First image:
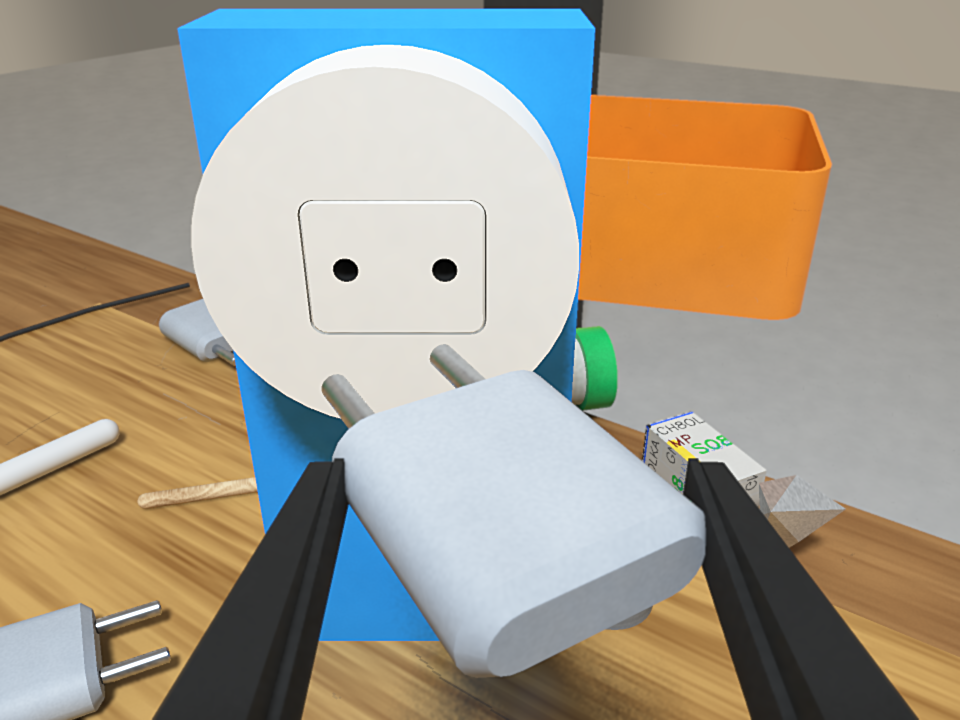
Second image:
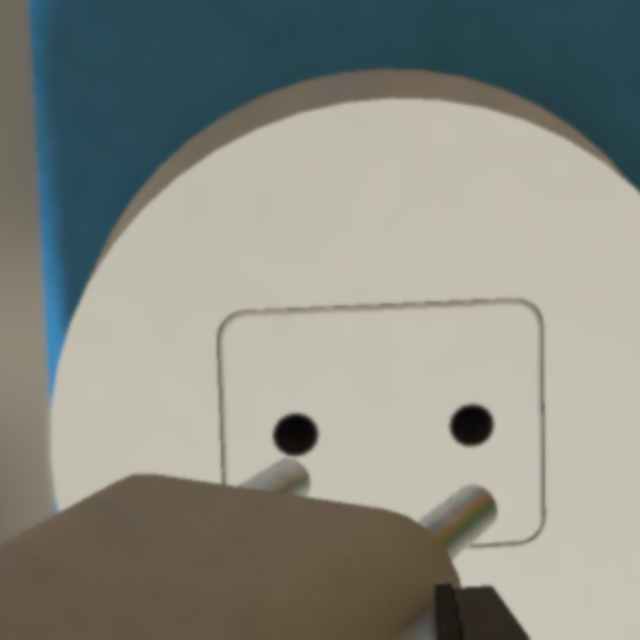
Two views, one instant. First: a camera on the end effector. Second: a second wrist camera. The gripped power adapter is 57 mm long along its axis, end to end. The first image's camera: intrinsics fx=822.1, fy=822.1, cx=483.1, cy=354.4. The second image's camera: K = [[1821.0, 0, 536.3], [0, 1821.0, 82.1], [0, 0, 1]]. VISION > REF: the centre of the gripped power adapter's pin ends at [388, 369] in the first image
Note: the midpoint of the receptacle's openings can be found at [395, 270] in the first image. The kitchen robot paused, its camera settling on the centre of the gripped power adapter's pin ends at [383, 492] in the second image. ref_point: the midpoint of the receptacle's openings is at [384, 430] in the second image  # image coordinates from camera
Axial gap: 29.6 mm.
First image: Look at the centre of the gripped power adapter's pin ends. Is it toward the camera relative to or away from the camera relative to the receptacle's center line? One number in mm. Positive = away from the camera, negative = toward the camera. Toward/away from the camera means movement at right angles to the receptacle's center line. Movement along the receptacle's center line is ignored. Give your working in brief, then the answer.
The first image: tip at [388, 369], receptacle at [395, 270]
The second image: tip at [383, 492], receptacle at [384, 430]
Let g be the gap along the axis, d the offset away from the first image's camera, and s the offset to the right in the first image
s ≈ 2.4 mm
In the first image it looks 15.9 mm out along the axis: 0.42 g + 0.91 d - 0.02 s = 15.9
In the second image it looks 5.5 mm out along the axis: 0.33 g - 0.88 d - 0.33 s = 5.5
Solving: g = 29.5 mm, d = 3.9 mm
Final answer: +3.9
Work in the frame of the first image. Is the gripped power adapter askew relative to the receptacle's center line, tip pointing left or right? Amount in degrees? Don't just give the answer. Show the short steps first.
Tip at [388, 369]
50 mm back along its center line: [565, 561]
If it were straight, that would be at [342, 600]
The difference has a component of 214.0 px right
At about 8.67 px/mm, that's 214.0 / 8.67 = 24.7 mm
Its tail end leans asin(24.7 / 50) = 30° that way, so its tip points left
Final answer: 30° left
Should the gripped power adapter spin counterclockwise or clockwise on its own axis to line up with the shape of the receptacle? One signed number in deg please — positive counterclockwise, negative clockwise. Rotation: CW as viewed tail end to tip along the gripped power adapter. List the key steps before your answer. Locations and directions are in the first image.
Across its tip, its midline runs from [320, 388] to [450, 351]
Matched to the receptacle, that would run from [320, 388] to [450, 351]
So it's rolled about 0°
Final answer: 0
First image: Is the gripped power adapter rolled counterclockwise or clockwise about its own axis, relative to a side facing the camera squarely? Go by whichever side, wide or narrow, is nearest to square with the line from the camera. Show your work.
Across its tip, its midline runs from [320, 388] to [450, 351]
Square to the camera, that would run from [335, 417] to [440, 321]
So it's rolled about 32° clockwise
Final answer: Clockwise
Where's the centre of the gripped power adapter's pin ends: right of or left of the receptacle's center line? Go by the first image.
Right
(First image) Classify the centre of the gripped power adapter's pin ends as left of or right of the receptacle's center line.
Right
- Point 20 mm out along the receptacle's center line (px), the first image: [384, 317]
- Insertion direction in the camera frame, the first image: [0.00, -0.50, 0.87]
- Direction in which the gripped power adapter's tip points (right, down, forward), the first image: [-0.50, -0.44, 0.74]
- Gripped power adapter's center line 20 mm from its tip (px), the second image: [269, 573]
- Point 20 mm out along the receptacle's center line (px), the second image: [394, 498]
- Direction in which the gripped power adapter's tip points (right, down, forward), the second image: [0.39, -0.13, 0.91]
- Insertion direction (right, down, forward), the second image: [-0.13, -0.15, 0.98]
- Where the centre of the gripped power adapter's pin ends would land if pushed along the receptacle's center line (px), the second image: [370, 390]
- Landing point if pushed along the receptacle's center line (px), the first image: [403, 291]
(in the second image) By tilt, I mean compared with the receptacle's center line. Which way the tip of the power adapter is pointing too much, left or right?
It points too much to the right.
